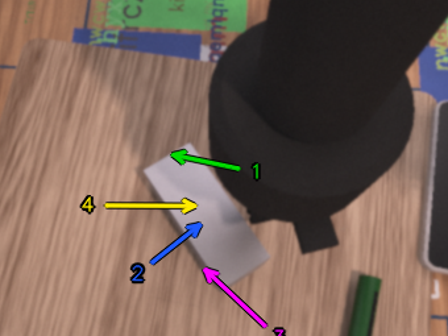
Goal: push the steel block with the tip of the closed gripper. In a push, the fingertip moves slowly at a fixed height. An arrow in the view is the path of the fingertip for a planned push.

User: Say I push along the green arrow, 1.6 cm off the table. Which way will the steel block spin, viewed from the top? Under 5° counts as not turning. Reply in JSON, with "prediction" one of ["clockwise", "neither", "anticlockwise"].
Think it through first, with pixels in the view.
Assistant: The push goes from [238, 168] to [173, 154].
In the view, it goes mostly left.
The center of mass is at [205, 219].
The push's line passes above the center of mass.
Pushing left, above the center of mass, turns it counterclockwise.
Answer: {"prediction": "anticlockwise"}
